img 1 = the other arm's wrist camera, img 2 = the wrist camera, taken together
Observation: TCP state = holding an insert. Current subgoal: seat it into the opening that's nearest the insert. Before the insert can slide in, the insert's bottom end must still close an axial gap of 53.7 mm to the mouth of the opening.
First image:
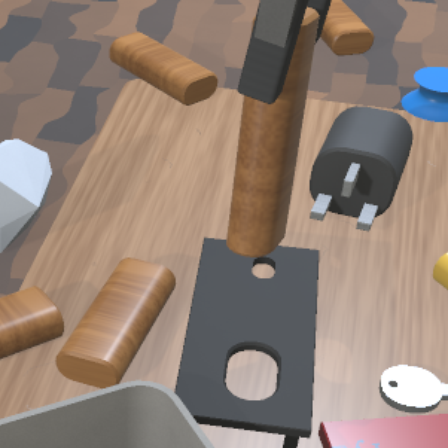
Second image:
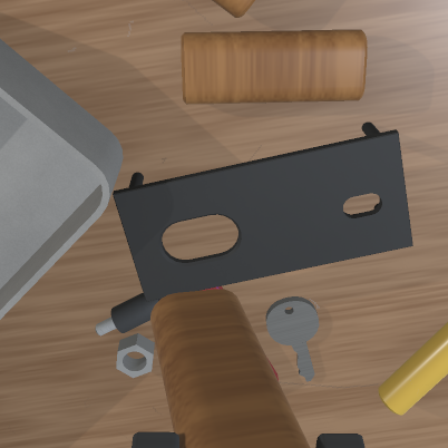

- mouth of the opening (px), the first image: x=252, y=369
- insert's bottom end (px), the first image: x=255, y=242
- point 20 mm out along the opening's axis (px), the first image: x=259, y=326
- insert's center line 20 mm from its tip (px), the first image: x=263, y=181
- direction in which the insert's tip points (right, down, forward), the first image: [-0.05, 0.82, 0.57]
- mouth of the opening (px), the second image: x=200, y=240
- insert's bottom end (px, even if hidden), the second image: x=195, y=311
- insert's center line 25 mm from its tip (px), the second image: x=213, y=363
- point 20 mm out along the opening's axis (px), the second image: x=199, y=267
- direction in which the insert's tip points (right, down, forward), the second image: [-0.23, -0.28, 0.93]
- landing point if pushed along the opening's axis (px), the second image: x=197, y=228
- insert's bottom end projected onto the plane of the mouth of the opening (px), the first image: x=237, y=367

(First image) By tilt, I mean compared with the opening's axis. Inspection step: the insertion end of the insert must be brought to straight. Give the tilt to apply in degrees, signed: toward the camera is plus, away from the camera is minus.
-11.8°

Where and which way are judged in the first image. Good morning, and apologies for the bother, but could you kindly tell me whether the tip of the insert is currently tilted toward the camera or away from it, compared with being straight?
Toward

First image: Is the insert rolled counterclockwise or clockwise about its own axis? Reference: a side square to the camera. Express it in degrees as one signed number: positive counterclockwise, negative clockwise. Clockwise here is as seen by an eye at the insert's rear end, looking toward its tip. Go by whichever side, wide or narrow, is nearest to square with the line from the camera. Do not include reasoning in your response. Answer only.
-13.9

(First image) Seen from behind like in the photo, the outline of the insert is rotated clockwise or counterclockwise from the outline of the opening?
clockwise

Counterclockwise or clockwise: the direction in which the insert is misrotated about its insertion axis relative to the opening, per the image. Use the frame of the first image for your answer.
clockwise

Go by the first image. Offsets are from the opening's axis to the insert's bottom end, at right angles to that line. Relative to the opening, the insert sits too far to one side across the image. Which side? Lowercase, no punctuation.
left
